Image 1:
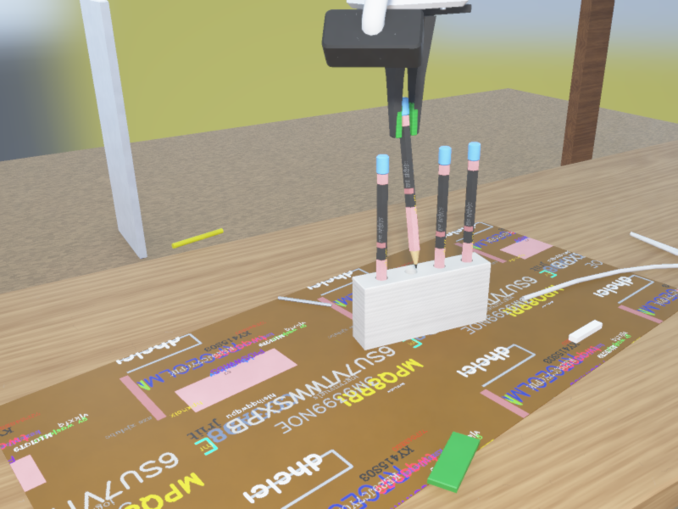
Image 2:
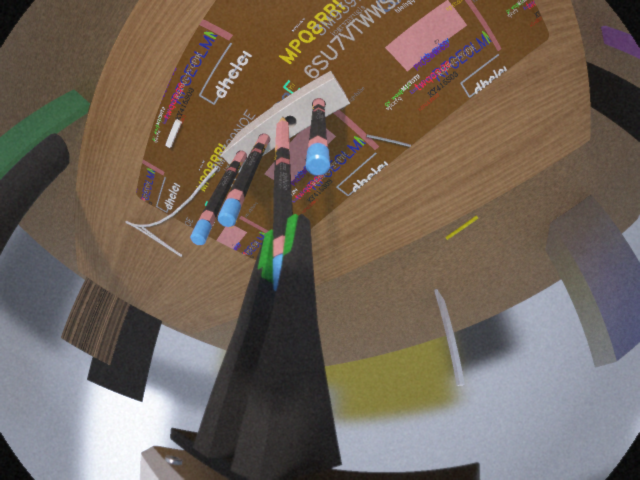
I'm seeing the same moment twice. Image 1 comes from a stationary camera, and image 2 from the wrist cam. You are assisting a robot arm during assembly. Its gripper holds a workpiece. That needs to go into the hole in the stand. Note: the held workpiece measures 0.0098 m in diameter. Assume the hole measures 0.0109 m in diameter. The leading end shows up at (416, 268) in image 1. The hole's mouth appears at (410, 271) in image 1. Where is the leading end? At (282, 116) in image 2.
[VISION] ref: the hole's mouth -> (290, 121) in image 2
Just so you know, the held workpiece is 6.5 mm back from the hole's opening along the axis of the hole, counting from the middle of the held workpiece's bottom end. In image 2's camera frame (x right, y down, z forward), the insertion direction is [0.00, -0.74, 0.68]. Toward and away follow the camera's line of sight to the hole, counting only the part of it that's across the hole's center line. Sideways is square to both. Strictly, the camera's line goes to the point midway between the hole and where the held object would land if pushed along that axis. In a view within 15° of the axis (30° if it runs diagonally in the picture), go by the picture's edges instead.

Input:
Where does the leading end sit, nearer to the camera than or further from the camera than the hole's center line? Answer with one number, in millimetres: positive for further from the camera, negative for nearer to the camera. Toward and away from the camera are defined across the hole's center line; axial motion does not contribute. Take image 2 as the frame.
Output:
-4
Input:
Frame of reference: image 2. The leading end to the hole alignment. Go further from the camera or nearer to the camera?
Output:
Further
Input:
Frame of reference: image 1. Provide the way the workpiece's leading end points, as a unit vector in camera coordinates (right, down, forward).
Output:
[0.11, 0.96, 0.25]
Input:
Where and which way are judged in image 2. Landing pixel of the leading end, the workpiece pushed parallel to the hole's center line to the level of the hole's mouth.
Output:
(284, 114)
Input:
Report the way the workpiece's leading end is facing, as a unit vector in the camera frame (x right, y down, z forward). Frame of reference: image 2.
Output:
[-0.12, -0.82, 0.55]
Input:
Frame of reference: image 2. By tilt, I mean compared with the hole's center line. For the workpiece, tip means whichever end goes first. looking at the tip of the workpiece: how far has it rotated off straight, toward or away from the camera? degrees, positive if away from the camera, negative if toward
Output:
-5°
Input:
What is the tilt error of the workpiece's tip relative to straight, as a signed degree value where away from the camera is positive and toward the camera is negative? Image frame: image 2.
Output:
-5°
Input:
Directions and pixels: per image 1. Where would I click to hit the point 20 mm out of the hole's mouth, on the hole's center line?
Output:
(411, 250)
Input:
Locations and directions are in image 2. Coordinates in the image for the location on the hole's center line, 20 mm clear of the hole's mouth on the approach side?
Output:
(287, 129)
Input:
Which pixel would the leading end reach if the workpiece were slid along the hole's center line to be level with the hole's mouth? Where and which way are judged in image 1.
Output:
(415, 275)
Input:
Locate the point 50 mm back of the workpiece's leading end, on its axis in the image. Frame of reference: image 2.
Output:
(282, 150)
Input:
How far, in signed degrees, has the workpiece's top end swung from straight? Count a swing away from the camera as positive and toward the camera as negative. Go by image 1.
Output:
+9°
